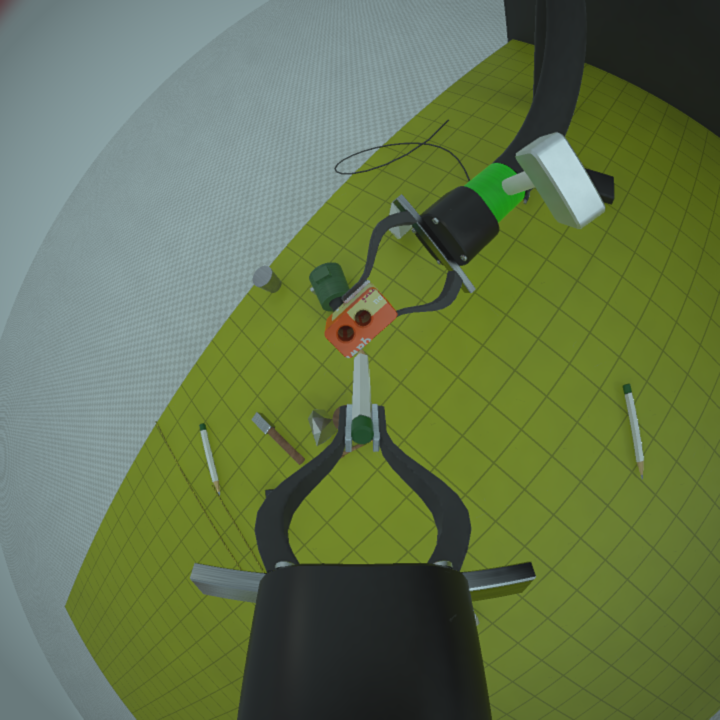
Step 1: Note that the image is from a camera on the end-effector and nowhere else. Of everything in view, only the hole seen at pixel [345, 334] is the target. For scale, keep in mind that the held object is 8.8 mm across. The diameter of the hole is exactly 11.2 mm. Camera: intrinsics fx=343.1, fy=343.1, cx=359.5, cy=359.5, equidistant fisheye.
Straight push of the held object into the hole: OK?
Not yet. Tilt the held object's rear end 4 degrees right, pivoting on its leading end. Shift the held object 9 mm left and 8 mm closer to the camera. Then push it straight in.
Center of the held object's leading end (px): (361, 348)
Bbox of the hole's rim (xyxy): [337, 325, 354, 342]
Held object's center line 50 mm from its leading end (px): (361, 384)
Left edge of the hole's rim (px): (337, 335)
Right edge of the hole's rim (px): (354, 332)
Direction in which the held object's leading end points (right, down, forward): [0.00, -0.38, 0.93]
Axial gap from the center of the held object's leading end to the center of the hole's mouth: 12 mm
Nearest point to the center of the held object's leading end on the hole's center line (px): (346, 339)
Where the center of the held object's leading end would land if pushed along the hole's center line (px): (360, 343)
